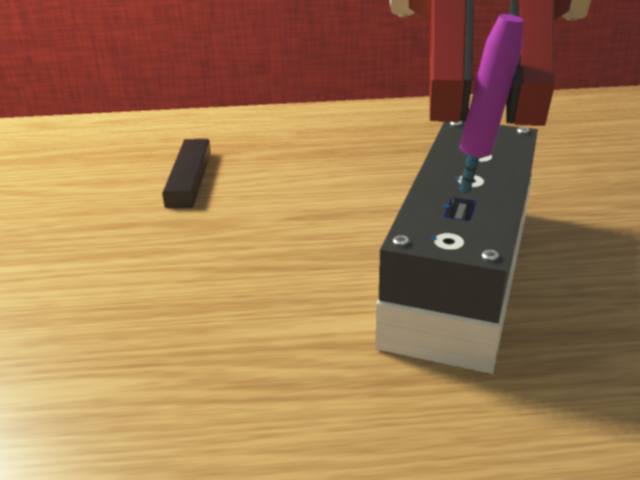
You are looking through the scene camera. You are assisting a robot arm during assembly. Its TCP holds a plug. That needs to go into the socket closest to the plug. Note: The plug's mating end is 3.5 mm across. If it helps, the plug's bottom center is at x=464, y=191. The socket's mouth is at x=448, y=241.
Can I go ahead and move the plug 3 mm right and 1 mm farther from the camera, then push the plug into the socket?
No. That move goes the wrong way. Swing the plug's top 8 degrees left, pivoting on its bottom. Shift the plug 3 mm left and 1 mm farther from the camera. Then push it straight in.
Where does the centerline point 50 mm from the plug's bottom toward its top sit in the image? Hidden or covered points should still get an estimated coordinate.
x=509, y=25
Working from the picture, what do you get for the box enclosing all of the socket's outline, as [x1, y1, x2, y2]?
[442, 237, 455, 244]
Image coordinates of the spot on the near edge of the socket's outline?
x=448, y=244
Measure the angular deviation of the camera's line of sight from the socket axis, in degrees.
57 degrees
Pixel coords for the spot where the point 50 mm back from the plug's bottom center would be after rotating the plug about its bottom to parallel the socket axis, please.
x=481, y=23
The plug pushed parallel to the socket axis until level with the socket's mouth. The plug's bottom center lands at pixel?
x=459, y=244
